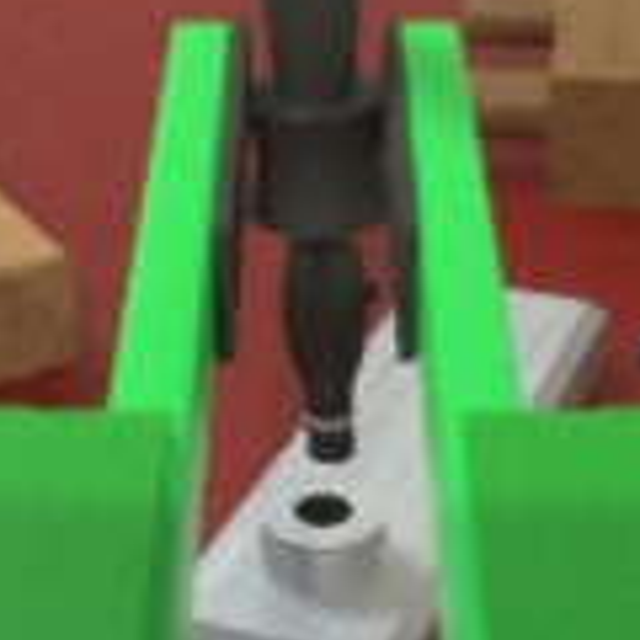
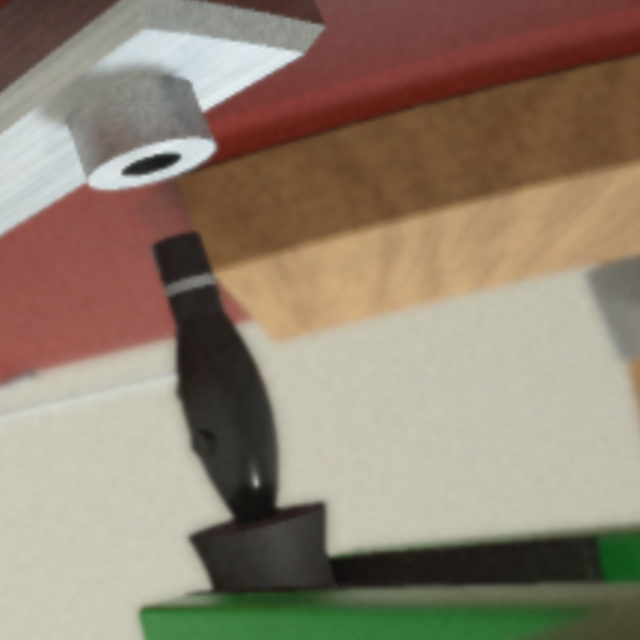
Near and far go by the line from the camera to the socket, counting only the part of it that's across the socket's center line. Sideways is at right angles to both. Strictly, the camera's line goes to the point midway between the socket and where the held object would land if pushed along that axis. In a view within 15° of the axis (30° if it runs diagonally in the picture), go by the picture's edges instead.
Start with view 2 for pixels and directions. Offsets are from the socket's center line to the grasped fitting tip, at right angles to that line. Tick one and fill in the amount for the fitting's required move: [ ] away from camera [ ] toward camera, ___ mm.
Away from camera, 1.2 mm
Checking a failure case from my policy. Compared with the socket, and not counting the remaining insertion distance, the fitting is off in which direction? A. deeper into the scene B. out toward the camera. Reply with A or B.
B
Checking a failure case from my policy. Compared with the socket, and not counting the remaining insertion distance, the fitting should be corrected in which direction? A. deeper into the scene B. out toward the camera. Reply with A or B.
A
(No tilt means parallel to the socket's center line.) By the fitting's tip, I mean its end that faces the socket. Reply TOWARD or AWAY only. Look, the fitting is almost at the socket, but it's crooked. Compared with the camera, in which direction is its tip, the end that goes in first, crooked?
TOWARD
